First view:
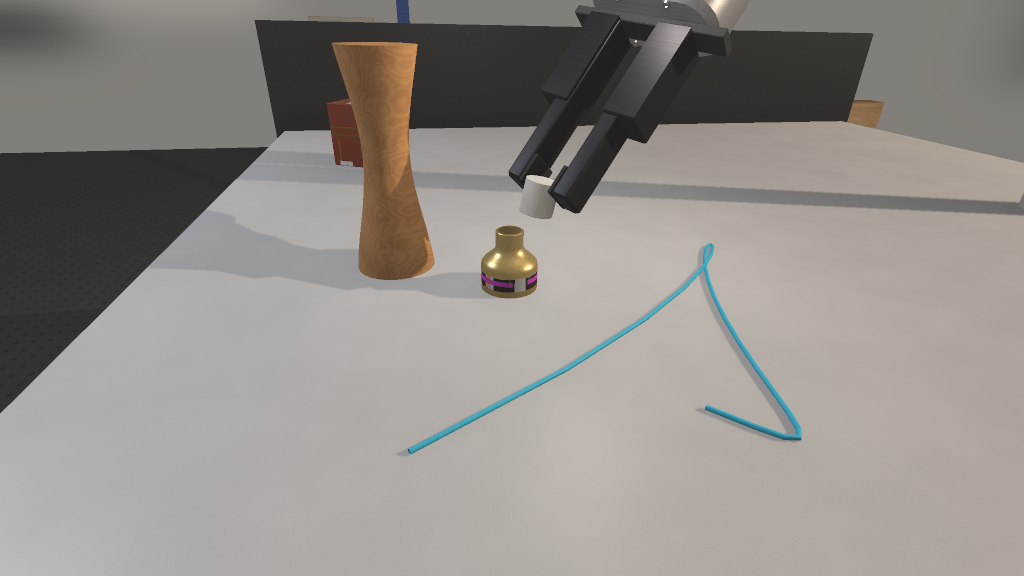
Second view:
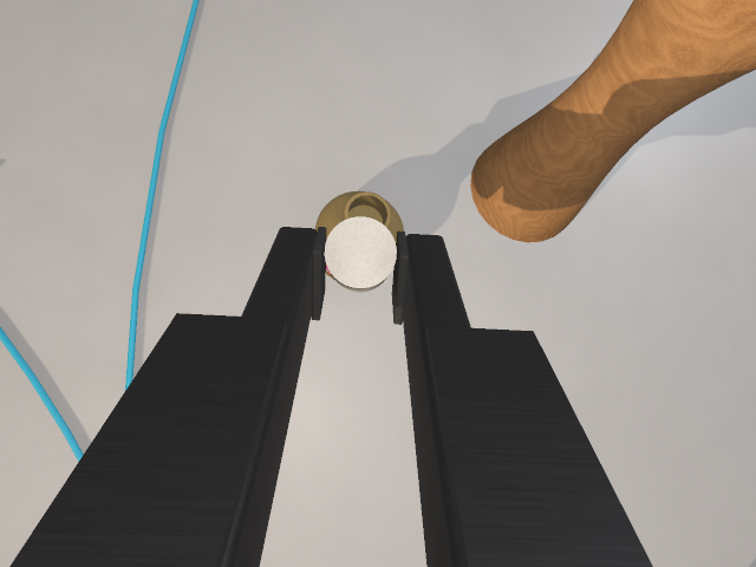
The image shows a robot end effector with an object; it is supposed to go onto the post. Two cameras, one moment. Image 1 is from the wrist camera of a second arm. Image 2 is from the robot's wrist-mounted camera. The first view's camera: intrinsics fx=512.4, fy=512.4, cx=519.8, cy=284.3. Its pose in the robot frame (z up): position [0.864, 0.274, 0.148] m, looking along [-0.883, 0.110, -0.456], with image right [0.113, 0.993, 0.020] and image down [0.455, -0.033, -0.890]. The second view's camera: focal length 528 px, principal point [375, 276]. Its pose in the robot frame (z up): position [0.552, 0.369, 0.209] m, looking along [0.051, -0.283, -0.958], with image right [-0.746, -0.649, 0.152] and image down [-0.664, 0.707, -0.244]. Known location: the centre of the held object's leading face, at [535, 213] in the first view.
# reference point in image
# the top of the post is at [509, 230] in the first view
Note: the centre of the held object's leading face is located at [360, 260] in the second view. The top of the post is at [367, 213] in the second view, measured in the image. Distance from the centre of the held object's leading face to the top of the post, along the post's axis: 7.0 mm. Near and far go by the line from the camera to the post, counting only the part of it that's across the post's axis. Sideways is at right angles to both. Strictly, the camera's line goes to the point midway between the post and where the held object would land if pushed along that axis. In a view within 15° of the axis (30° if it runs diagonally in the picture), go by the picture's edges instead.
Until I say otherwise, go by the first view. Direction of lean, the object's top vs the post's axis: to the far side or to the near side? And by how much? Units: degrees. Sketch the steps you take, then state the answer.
Bottom at [535, 213]
20 mm back along its center line: [543, 181]
If it were straight, that would be at [536, 181]
The difference has a component of 0.4 px to the far side
At about 0.47 px/mm, that's 0.4 / 0.47 = 0.9 mm
Its top leans asin(0.9 / 20) = 3° that way, so its bottom points to the near side
=> 3 degrees to the far side
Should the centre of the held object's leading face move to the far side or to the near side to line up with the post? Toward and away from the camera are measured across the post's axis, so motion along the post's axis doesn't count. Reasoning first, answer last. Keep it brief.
The first view: bottom at [535, 213], post at [509, 230]
The second view: bottom at [360, 260], post at [367, 213]
Let g be the gap along the axis, d the offset away from the first view's camera, and s the offset to the right in the first view
s ≈ 15.3 mm
In the first view it looks 10.7 mm out along the axis: 0.93 g + 0.36 d - 0.01 s = 10.7
In the second view it looks 3.1 mm across the axis (right is positive): 0.88 d - 0.48 s = 3.1
Solving: g = 7.1 mm, d = 11.9 mm
=> near side
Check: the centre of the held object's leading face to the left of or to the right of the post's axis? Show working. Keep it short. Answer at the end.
Bottom at [535, 213], post at [509, 230]
Gap along the axis ≈ 7.0 mm
Pushed straight on, it lands at [535, 223]
Its miss has a component of 25.2 px right
Scale that way ≈ 1.65 px/mm
Offset = 25.2 / 1.65 = 15.3 mm
=> right
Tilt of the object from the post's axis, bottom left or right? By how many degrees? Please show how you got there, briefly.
Bottom at [535, 213]
20 mm back along its center line: [543, 181]
If it were straight, that would be at [536, 181]
The difference has a component of 6.6 px right
At about 1.68 px/mm, that's 6.6 / 1.68 = 3.9 mm
Its top leans asin(3.9 / 20) = 11° that way, so its bottom points left
=> 11 degrees left
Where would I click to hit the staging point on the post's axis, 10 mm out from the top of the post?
[509, 214]
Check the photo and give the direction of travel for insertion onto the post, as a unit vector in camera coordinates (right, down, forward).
[-0.02, 0.89, 0.46]
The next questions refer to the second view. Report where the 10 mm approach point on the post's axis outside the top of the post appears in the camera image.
[372, 202]
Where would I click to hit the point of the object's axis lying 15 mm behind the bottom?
[360, 254]
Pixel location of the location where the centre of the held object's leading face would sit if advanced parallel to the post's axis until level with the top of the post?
[357, 266]
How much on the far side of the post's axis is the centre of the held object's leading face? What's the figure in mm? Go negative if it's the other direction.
-19.1
